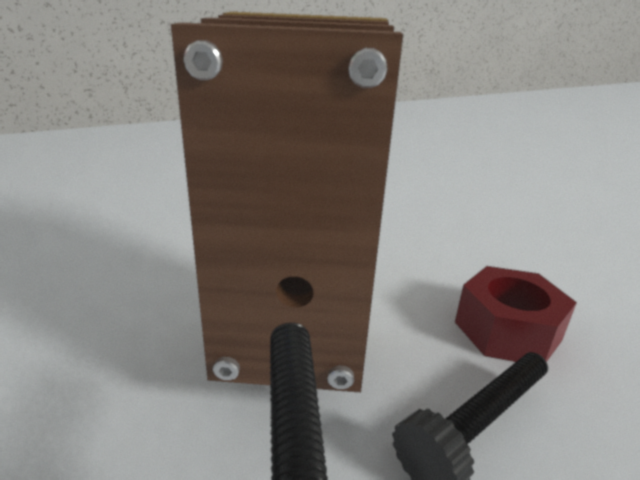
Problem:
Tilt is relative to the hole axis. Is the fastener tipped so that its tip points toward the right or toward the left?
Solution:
Its tip points toward the left.

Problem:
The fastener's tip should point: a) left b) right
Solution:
b

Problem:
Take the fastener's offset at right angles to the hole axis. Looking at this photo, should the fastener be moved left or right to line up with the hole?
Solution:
It should be moved left.
